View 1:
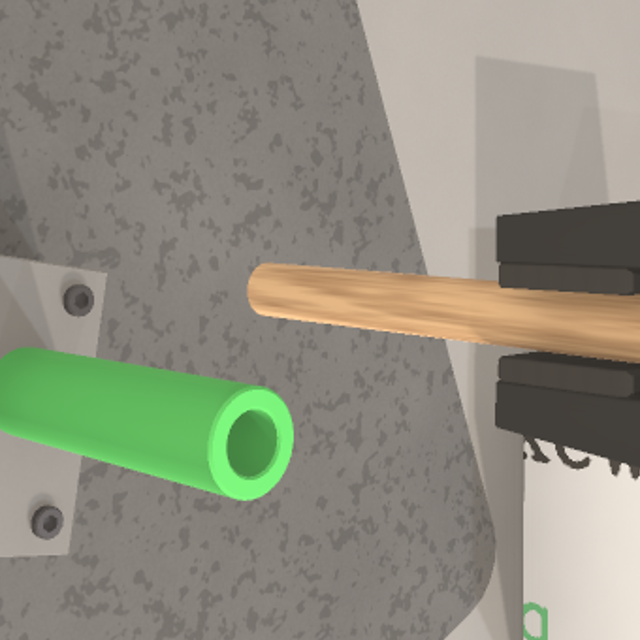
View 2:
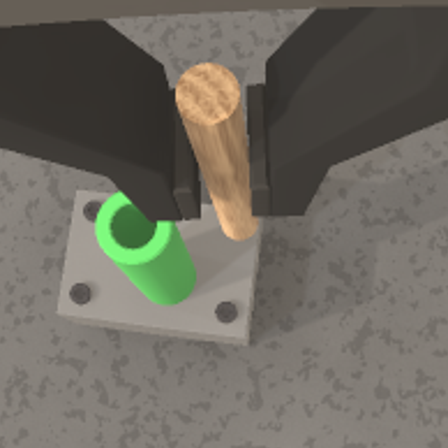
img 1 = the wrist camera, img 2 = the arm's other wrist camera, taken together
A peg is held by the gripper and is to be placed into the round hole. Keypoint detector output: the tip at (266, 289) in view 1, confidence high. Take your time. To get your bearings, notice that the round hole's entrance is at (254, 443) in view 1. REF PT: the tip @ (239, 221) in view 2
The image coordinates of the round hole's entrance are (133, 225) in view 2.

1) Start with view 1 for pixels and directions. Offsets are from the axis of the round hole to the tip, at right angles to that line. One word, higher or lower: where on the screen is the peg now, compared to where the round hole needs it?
higher
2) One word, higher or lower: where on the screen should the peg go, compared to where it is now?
lower
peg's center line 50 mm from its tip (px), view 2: (219, 143)
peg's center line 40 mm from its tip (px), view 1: (545, 317)
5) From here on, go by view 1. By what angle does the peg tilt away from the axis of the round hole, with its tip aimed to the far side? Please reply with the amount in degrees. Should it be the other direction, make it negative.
-2
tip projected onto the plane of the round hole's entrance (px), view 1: (258, 288)
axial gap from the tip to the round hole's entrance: 1.6 mm
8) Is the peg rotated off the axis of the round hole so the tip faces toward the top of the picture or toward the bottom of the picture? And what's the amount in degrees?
up, 1°
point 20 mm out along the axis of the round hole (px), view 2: (115, 197)
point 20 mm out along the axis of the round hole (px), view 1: (371, 469)
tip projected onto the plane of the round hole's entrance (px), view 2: (240, 224)
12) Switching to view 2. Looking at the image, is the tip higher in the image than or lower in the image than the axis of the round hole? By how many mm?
higher, 0.3 mm
